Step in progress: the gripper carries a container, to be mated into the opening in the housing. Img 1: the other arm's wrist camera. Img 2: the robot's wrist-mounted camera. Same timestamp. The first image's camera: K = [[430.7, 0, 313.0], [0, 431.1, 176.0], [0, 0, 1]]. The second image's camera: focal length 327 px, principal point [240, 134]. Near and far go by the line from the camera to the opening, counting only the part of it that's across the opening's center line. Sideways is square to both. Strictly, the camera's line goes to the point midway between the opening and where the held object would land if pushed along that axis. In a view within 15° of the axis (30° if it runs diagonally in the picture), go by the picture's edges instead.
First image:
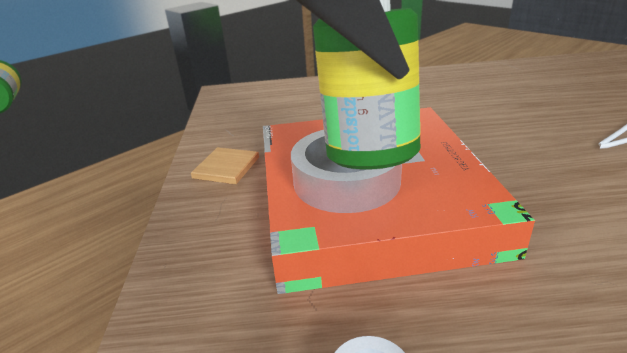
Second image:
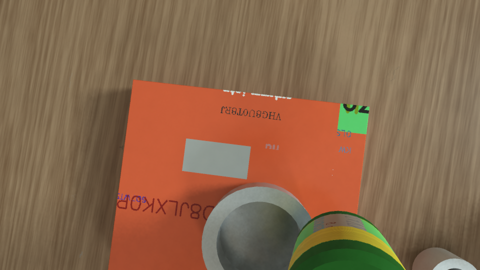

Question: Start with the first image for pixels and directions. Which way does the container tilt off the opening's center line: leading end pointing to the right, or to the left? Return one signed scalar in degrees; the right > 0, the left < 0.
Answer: 4
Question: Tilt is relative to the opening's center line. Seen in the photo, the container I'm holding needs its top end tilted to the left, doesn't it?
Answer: No
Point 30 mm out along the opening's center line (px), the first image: [344, 84]
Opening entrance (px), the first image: [346, 151]
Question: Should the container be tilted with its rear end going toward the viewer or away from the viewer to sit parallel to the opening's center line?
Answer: Toward
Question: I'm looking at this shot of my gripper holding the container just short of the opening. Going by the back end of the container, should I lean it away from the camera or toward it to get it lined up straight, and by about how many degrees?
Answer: Toward the camera, 10°
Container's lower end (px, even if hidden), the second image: [340, 255]
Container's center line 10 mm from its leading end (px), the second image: [342, 265]
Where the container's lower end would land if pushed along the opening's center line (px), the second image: [332, 244]
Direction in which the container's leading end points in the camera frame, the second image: [0.24, 0.03, 0.97]
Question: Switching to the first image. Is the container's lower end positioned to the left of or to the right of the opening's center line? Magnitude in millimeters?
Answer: 10.5 mm right
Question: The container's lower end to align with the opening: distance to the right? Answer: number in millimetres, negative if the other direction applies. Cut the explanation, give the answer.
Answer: -10.5
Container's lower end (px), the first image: [373, 154]
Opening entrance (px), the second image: [259, 245]
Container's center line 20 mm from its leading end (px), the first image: [369, 99]
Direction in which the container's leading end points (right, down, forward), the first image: [0.11, 0.92, 0.36]
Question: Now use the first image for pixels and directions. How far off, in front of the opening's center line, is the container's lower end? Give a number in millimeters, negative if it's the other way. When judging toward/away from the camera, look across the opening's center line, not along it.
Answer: 27.4
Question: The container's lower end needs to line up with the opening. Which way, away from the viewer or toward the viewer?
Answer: Away
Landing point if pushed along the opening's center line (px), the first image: [372, 186]
